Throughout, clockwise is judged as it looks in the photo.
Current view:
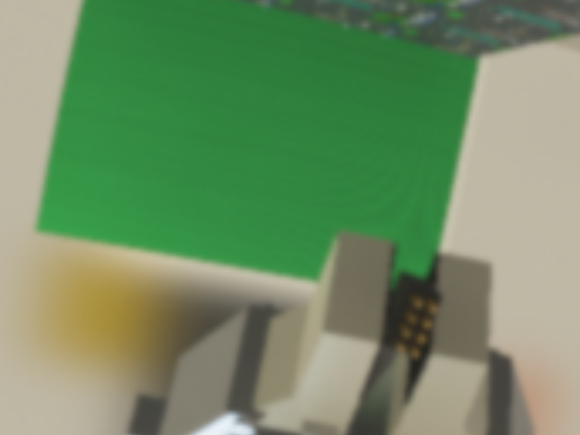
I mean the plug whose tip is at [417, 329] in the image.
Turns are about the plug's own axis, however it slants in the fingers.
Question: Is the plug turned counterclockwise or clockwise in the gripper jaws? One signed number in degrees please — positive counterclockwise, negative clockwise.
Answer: -9
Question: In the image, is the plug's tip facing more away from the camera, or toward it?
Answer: Toward
